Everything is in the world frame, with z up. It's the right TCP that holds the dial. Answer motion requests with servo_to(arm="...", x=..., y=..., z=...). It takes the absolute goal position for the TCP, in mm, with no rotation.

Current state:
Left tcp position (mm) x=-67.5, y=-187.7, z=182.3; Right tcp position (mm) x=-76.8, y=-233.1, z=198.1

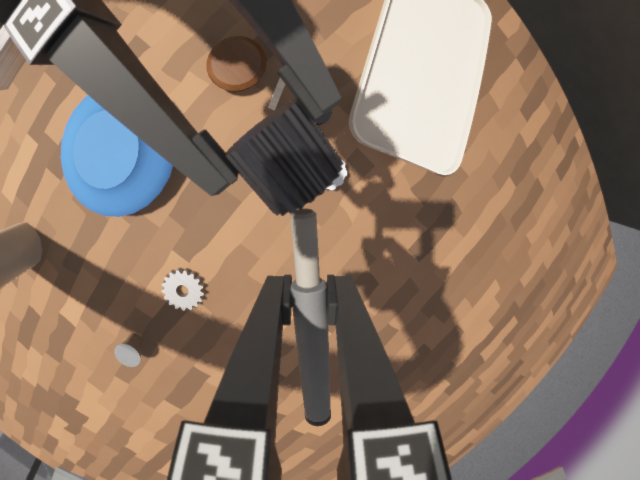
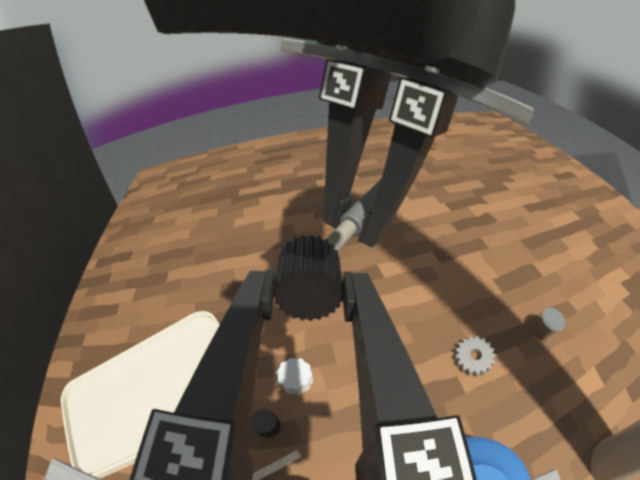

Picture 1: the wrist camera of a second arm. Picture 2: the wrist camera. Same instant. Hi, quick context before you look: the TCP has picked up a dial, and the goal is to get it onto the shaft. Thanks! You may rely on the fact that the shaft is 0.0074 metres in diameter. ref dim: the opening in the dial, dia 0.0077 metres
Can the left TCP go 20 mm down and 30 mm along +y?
servo_to(arm="left", x=-67.5, y=-157.7, z=162.3)
